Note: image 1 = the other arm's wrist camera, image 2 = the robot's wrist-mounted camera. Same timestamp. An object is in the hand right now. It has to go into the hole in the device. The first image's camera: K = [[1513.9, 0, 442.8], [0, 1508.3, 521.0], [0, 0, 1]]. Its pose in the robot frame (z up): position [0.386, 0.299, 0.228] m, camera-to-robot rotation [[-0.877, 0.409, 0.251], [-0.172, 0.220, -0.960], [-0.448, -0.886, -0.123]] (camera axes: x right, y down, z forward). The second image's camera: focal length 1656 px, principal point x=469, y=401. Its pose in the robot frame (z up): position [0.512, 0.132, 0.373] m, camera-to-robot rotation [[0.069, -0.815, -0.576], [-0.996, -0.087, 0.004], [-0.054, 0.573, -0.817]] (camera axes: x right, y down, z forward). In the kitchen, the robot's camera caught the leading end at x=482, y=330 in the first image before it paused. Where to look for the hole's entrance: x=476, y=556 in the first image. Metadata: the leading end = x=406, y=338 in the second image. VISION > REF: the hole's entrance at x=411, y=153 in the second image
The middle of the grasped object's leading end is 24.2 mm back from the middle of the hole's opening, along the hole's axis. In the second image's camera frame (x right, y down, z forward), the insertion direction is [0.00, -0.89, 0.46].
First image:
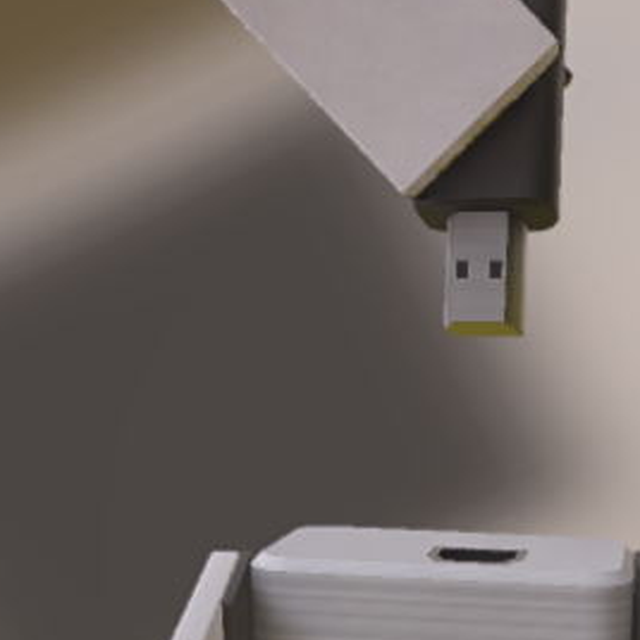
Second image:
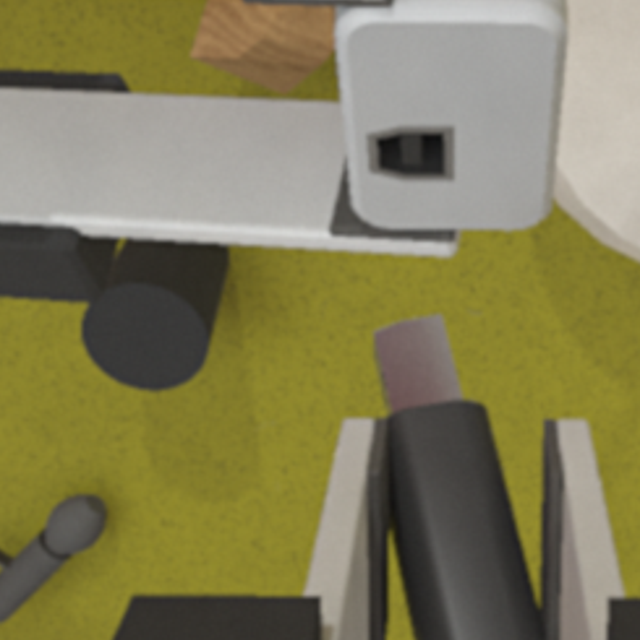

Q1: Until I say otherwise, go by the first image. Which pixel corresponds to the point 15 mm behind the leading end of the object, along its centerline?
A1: x=487, y=191

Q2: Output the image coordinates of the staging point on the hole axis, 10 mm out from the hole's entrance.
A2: x=478, y=464

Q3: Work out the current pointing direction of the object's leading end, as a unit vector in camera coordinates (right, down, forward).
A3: [-0.04, 1.00, -0.07]

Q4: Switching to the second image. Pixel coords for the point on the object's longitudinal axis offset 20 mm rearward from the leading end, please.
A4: x=446, y=503

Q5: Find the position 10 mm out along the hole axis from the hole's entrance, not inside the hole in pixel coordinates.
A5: x=409, y=227

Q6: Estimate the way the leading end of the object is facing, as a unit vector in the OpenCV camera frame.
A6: [-0.22, -0.86, 0.46]

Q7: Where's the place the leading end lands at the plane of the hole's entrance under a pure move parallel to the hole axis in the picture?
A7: x=411, y=153

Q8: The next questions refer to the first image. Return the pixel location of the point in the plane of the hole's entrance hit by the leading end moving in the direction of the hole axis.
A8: x=476, y=555

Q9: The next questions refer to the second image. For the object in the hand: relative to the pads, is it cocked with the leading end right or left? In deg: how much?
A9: 13° left

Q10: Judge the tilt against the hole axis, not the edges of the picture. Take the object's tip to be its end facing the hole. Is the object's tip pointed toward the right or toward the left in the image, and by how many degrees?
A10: Toward the left, 13°

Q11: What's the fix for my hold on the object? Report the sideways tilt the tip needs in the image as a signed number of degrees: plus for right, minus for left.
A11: 13°

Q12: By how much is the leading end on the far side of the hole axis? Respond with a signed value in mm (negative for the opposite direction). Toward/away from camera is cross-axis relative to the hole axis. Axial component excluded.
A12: 0.0
